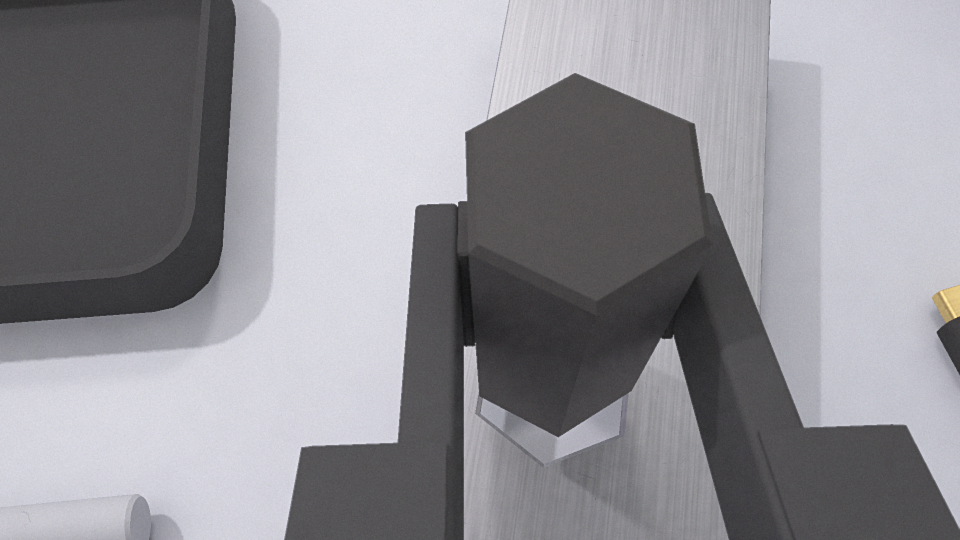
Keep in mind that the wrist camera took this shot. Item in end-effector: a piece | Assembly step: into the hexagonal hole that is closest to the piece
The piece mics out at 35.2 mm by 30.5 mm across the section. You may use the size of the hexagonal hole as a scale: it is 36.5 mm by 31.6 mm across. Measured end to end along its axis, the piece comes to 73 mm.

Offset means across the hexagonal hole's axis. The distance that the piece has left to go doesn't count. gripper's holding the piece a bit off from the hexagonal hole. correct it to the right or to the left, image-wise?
to the right

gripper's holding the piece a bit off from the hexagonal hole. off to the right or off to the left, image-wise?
to the left

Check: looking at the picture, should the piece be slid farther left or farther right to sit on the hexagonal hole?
Farther right

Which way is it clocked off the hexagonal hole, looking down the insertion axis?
Counterclockwise

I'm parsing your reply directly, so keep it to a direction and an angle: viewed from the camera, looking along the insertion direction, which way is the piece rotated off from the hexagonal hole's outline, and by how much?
counterclockwise 11°

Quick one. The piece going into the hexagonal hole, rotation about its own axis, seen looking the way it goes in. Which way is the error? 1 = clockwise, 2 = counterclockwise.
2
